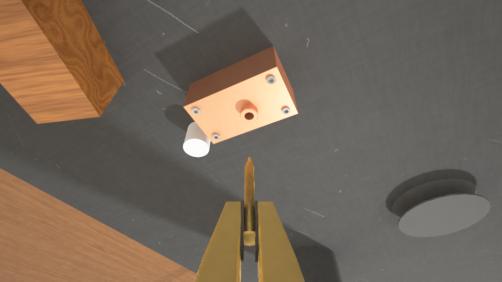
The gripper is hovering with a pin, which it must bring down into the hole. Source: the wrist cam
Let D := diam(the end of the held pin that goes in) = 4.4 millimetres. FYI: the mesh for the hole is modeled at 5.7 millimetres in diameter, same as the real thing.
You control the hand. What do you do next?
It's lined up and straight, so push it straight in.
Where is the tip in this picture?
[249, 156]
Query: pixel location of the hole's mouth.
[249, 116]
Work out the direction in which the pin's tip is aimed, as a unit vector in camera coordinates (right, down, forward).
[0.00, -0.68, 0.73]
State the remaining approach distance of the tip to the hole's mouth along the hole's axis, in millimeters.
32.1 mm
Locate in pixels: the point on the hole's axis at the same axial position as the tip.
[249, 156]
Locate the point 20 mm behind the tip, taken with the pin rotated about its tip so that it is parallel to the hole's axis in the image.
[249, 190]
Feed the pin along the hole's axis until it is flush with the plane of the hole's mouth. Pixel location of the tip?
[249, 116]
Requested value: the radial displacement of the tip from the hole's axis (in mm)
0.3
